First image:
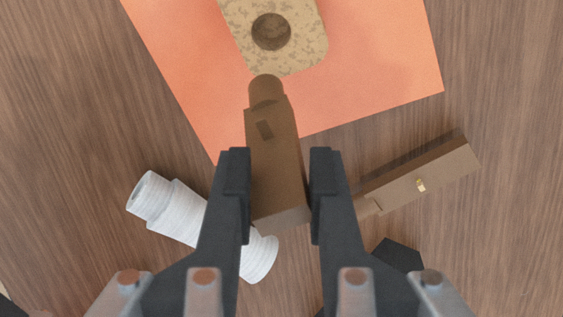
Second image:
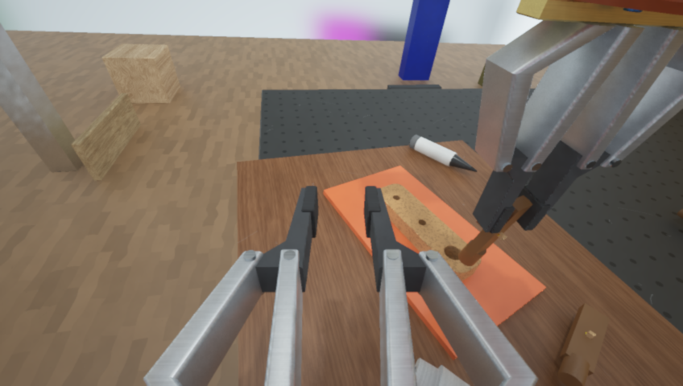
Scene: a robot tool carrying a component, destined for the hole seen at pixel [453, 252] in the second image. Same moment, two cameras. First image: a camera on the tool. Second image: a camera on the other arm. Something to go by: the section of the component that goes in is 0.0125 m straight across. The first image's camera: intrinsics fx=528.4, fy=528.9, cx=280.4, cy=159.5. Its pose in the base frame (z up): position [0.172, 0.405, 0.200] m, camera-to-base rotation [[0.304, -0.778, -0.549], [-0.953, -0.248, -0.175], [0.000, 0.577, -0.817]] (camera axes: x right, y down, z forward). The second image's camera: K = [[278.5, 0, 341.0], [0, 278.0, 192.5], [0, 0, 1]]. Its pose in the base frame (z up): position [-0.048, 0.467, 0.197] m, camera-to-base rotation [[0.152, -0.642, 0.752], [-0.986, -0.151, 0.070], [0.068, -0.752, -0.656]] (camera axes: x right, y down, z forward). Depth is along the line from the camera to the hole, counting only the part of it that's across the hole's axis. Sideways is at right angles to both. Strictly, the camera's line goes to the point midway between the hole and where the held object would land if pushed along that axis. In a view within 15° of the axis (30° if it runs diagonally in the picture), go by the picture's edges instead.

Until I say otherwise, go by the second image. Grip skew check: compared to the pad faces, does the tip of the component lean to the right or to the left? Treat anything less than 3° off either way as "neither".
Left
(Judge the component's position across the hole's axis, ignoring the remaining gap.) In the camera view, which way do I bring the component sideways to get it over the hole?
To the left
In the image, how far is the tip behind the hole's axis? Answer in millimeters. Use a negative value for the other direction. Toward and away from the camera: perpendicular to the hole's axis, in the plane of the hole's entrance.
-11.8
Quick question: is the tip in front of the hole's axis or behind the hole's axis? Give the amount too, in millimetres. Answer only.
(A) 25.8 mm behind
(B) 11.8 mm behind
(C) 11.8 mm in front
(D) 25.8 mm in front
C
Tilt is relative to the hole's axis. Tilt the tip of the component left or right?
Right
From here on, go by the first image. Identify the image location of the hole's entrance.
(271, 33)
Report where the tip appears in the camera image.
(265, 88)
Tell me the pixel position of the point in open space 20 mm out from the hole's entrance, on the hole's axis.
(270, 56)
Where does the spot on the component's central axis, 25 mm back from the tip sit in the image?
(271, 132)
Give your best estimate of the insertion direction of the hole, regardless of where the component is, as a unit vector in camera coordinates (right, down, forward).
[0.00, -0.58, 0.82]
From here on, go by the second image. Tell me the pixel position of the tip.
(466, 258)
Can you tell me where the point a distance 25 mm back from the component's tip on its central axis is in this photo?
(484, 239)
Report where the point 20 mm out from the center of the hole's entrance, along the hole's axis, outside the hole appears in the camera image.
(462, 236)
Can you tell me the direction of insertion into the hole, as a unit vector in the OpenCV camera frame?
[-0.07, 0.75, 0.66]
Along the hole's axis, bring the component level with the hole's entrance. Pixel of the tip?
(460, 268)
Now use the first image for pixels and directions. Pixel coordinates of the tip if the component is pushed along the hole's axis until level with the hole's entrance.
(266, 72)
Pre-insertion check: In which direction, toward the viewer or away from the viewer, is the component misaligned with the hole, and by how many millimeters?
Away from the viewer, 15.4 mm
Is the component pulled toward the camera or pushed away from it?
pushed
